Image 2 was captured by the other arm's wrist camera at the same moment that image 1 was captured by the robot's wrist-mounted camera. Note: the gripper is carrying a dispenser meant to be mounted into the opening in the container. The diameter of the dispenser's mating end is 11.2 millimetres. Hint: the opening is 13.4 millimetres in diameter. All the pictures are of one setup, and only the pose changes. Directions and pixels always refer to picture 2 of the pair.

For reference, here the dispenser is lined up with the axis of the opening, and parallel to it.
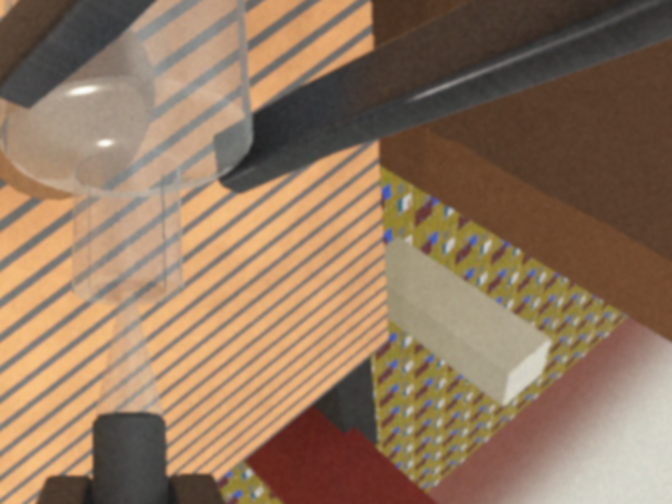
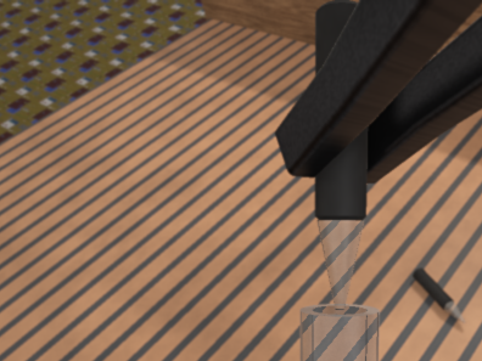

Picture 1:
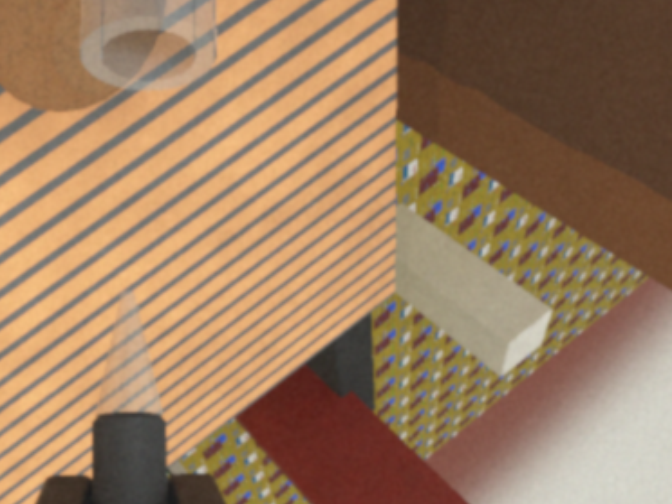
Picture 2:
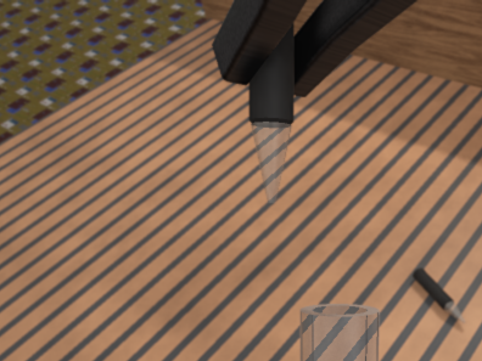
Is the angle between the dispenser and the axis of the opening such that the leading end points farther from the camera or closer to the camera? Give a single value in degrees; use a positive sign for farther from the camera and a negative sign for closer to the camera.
3
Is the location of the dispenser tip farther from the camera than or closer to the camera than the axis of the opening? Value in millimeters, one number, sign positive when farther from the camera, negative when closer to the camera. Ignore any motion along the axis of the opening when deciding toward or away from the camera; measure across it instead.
25.9
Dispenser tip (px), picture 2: [271, 203]
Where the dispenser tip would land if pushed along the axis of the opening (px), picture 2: [272, 295]

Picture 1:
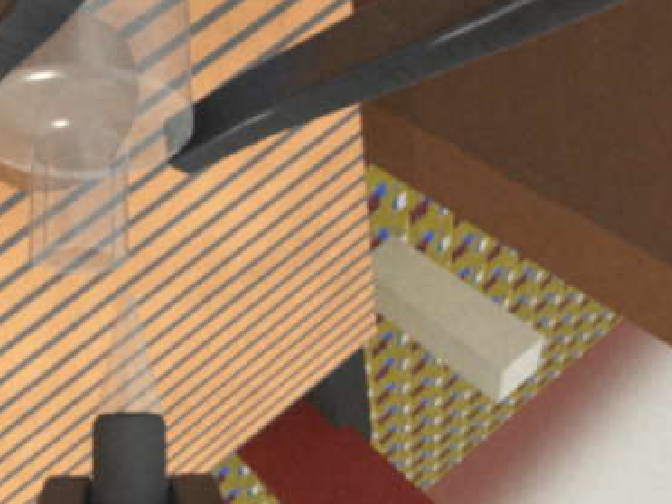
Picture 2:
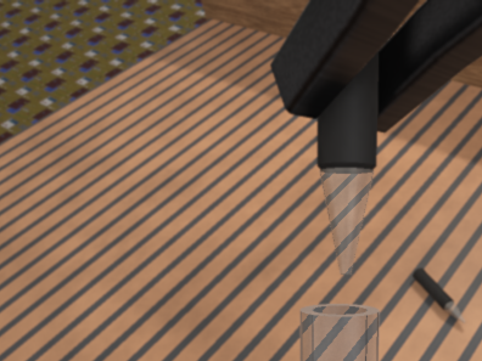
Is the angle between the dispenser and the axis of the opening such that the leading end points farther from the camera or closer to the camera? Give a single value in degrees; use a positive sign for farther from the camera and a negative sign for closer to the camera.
0
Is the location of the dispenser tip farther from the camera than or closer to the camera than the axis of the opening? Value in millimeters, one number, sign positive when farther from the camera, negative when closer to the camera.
-14.9
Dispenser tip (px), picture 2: [345, 274]
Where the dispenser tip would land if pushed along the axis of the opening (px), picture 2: [345, 321]
